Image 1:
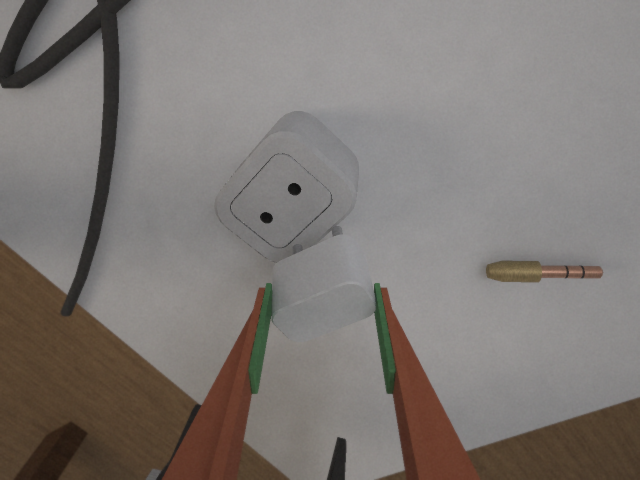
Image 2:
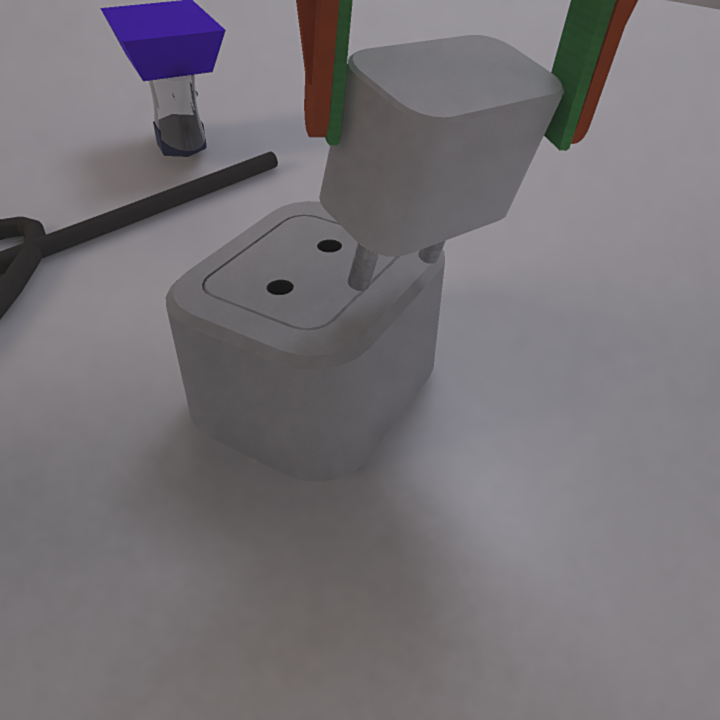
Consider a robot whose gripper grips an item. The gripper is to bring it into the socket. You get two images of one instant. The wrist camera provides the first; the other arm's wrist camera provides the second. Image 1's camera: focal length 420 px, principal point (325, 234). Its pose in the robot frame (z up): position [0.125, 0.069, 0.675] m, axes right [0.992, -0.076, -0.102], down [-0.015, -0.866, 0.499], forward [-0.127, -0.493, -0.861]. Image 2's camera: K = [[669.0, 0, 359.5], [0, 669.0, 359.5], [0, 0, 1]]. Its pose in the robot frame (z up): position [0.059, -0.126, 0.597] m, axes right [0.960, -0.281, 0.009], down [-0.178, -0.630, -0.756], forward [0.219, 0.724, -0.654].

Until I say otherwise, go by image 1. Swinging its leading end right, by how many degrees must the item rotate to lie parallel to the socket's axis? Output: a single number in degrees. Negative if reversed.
13
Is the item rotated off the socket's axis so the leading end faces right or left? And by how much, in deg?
13° left
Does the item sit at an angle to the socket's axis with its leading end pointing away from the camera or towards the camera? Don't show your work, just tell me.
towards
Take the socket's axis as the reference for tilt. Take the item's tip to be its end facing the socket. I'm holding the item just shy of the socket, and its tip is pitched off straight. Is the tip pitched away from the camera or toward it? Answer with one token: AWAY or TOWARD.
TOWARD
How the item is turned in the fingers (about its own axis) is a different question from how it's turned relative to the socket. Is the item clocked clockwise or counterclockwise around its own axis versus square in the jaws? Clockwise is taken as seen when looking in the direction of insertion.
counterclockwise
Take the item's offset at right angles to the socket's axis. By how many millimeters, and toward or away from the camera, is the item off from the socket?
7.3 mm away from the camera.
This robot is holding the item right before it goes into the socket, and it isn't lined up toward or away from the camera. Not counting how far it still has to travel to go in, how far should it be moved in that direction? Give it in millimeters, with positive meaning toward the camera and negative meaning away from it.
+7.3 mm
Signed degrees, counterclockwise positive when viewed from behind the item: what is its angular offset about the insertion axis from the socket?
-20
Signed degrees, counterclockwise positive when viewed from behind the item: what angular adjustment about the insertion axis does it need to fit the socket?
+20
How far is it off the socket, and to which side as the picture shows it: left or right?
19.3 mm to the right
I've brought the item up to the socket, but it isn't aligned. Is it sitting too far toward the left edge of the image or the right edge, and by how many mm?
The right edge, 19.3 mm
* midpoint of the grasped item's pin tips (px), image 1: (316, 238)
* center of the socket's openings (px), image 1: (280, 203)
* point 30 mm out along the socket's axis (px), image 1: (263, 240)
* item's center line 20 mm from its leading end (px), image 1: (320, 271)
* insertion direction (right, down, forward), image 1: [0.10, -0.50, 0.86]
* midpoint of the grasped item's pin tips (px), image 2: (394, 271)
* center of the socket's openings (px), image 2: (305, 265)
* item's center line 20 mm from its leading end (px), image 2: (422, 187)
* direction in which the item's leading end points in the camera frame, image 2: [-0.22, 0.65, 0.73]
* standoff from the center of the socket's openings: 4.9 mm
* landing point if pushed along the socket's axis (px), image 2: (393, 291)
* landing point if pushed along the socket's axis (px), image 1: (318, 232)
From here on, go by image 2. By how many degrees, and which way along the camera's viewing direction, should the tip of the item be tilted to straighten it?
8° toward the camera
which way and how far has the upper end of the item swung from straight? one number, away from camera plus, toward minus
-8°
